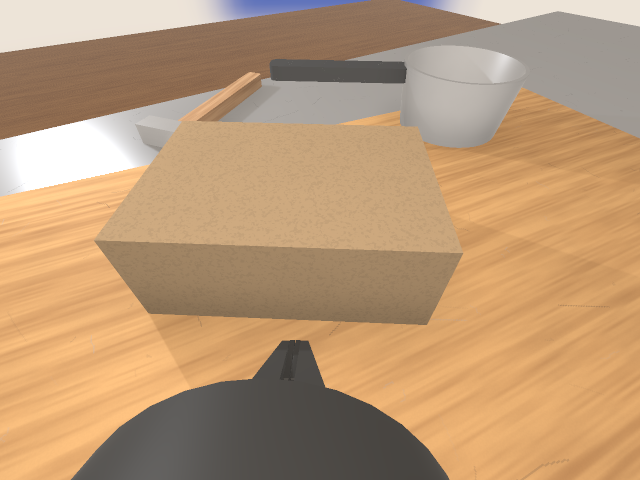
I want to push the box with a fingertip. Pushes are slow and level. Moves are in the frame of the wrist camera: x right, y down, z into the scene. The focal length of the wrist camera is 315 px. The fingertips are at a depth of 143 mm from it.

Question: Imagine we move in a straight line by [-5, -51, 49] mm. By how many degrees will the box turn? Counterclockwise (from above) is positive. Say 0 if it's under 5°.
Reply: 0
